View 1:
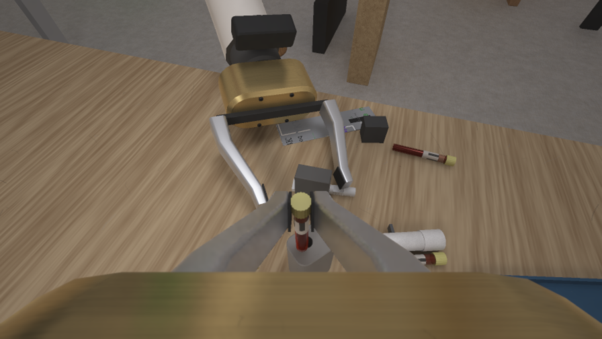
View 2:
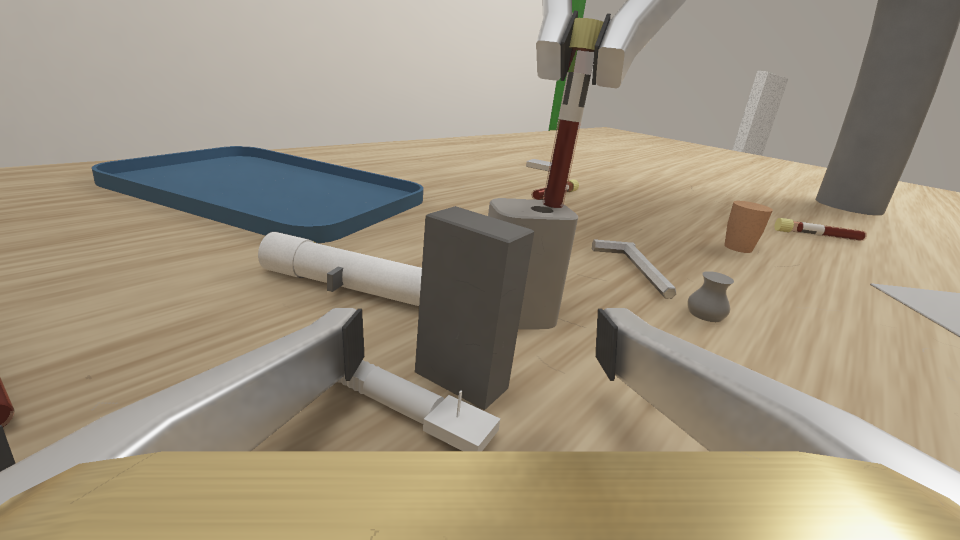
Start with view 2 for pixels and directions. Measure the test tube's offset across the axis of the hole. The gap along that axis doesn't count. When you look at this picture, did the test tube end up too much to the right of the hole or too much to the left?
right

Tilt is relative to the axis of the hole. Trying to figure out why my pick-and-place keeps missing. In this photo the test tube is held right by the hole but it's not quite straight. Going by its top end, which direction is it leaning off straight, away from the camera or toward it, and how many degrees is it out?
Away from the camera, 3°

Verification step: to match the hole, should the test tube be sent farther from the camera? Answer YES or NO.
NO
